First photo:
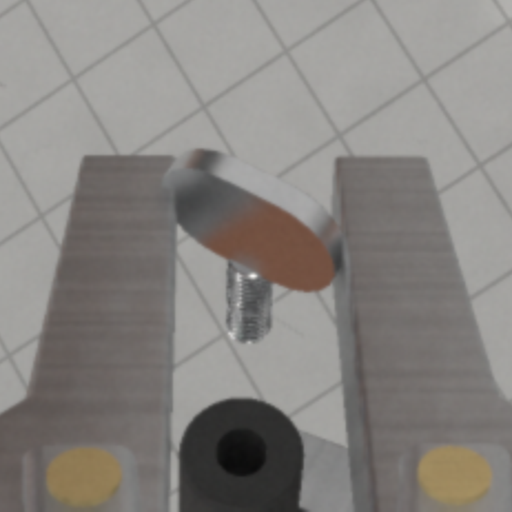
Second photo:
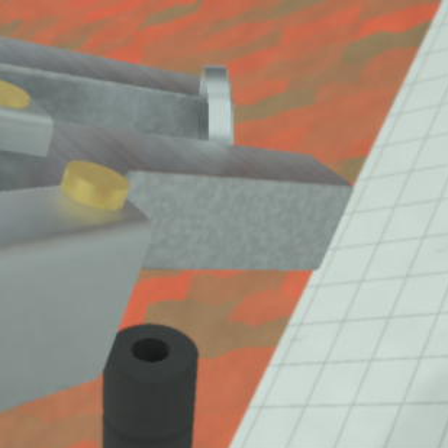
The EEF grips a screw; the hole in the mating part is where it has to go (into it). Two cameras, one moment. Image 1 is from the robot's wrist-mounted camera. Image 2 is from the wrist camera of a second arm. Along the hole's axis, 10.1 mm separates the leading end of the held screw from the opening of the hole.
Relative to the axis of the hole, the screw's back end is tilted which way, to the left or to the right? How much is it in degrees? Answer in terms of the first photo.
0 degrees
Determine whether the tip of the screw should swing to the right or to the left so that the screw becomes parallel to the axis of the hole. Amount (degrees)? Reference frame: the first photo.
0 degrees
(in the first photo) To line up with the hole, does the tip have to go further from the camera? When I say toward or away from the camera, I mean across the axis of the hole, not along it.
no
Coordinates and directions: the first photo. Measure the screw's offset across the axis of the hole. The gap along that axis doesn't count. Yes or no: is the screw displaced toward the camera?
No
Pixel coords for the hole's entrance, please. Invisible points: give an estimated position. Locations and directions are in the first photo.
(241, 452)
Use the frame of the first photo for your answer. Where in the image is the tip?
(248, 324)
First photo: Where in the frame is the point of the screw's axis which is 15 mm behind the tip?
(253, 224)
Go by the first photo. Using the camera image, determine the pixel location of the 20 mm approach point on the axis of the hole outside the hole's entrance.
(248, 332)
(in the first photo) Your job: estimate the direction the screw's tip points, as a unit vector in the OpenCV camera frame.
[-0.05, 0.66, 0.75]
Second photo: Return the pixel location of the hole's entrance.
(150, 349)
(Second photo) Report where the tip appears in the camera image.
(205, 260)
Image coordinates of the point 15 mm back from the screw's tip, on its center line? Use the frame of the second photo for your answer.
(214, 136)
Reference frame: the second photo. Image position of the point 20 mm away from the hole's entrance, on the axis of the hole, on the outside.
(156, 194)
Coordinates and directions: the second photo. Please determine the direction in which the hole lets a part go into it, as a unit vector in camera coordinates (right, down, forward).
[-0.04, 0.78, 0.62]
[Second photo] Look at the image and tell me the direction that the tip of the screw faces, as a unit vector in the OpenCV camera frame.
[-0.04, 0.78, 0.62]
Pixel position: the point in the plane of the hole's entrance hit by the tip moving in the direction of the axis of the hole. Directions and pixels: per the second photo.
(200, 334)
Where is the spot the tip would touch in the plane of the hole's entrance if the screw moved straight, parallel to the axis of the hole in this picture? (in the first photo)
(245, 383)
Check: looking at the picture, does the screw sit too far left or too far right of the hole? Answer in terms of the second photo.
Too far right
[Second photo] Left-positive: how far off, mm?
-5.5 mm
